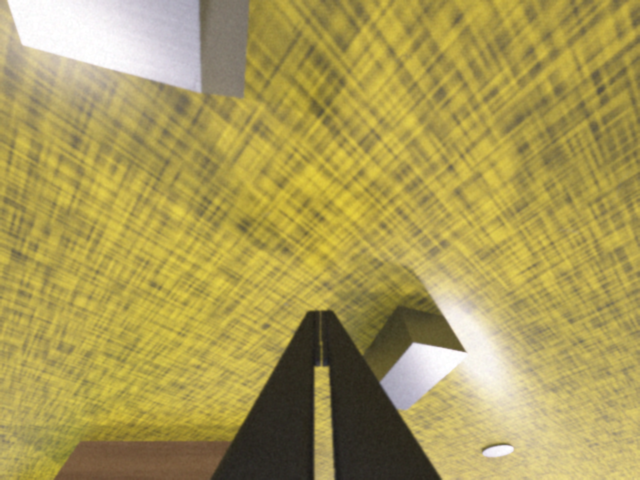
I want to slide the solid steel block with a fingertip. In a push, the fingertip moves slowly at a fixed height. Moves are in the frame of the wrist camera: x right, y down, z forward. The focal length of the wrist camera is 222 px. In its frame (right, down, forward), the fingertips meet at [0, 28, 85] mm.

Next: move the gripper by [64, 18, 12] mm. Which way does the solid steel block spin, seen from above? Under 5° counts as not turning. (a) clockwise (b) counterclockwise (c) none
a

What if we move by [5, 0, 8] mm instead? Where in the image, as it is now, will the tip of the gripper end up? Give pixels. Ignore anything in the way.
[331, 307]
